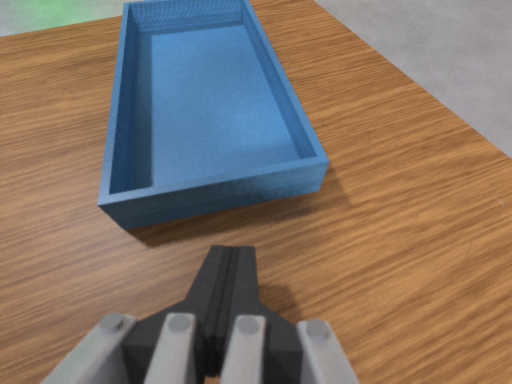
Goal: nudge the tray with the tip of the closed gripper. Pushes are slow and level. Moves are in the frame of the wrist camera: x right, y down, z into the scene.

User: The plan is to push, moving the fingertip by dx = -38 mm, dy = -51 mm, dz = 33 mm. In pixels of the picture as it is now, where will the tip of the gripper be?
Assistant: [165, 142]

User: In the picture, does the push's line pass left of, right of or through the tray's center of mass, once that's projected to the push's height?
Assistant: Left of it

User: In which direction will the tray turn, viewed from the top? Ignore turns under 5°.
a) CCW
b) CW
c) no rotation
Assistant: b
